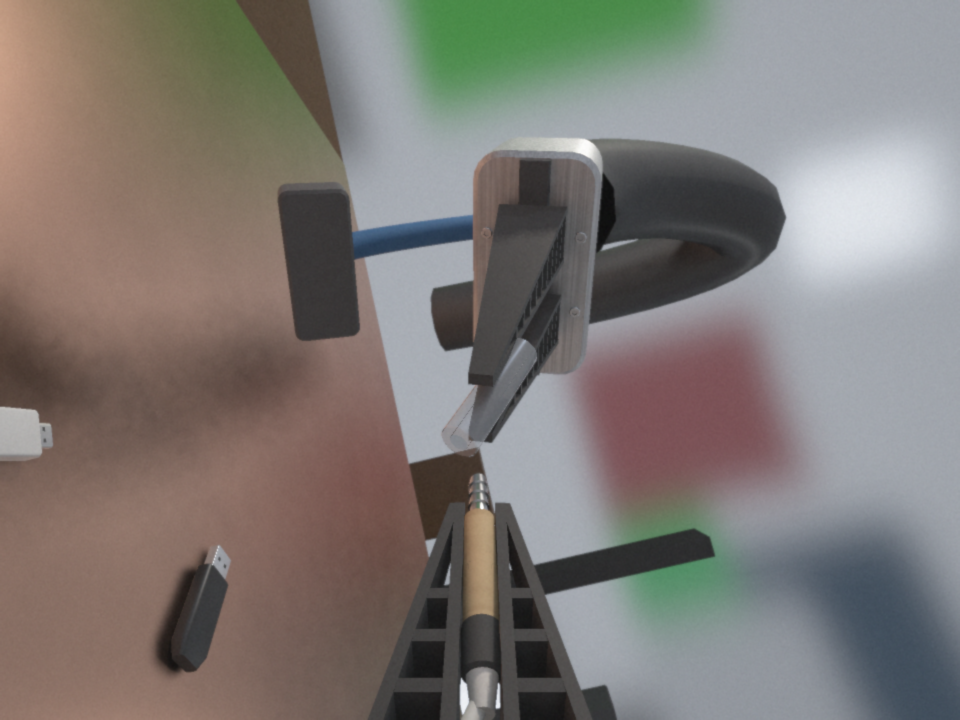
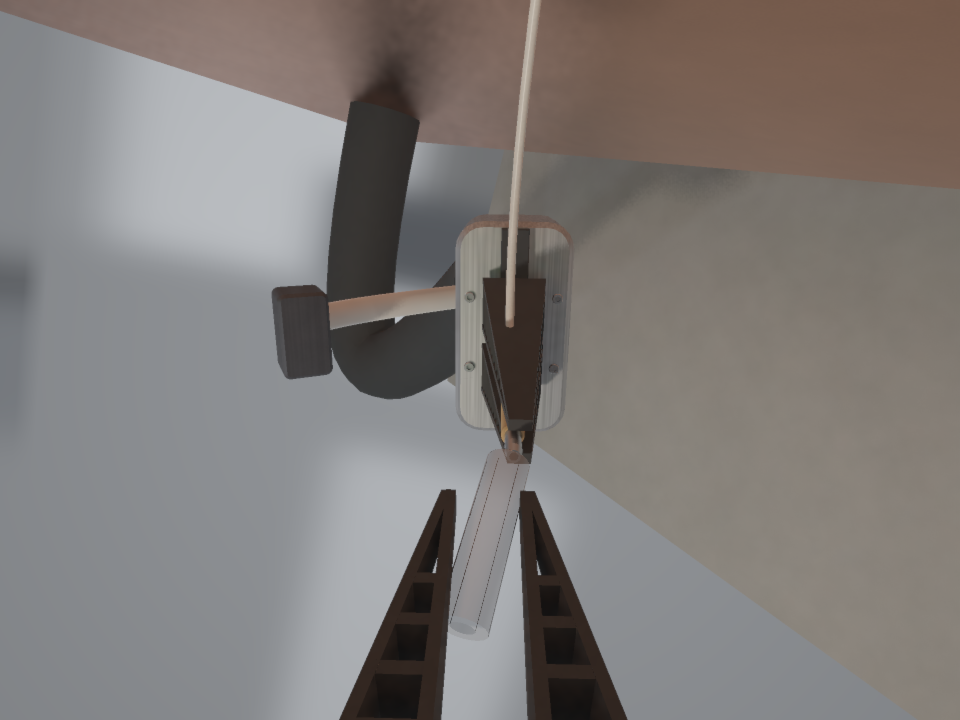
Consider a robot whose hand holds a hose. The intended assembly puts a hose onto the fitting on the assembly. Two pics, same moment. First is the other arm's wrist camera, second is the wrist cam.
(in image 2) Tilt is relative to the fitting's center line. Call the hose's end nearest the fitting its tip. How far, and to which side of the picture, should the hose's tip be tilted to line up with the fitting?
14° to the left
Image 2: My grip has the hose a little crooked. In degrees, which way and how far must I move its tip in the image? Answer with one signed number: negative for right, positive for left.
14°
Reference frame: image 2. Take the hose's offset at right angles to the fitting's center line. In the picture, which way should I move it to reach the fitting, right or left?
right
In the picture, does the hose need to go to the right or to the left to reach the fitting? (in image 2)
It needs to go to the right.
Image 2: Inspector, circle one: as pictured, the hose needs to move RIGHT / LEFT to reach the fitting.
Right
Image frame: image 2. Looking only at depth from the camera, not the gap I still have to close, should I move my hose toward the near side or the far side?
Toward the far side.
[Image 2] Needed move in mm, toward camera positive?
-5.0 mm
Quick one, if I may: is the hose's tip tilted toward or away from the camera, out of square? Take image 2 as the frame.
Toward
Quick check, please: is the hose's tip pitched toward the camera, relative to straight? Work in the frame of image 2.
Yes
